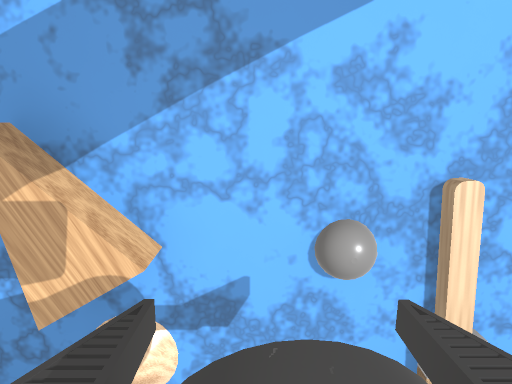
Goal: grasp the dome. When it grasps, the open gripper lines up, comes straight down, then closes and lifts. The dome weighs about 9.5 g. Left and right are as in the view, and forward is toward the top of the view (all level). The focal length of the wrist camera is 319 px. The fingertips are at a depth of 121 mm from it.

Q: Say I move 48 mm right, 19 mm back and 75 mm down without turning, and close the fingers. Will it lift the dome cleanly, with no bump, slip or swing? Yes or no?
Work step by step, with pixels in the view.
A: Open fingertips: [269, 273] and [416, 273]
Their height above the table: 10 mm
Way in: clear.
The fingers overlap it by 9 mm from their tips.
They meet a corner or a slope.
That's too steep for friction to hold.
Answer: No

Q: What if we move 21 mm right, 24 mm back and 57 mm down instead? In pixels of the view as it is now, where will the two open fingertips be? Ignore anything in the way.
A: [224, 295] and [384, 295]
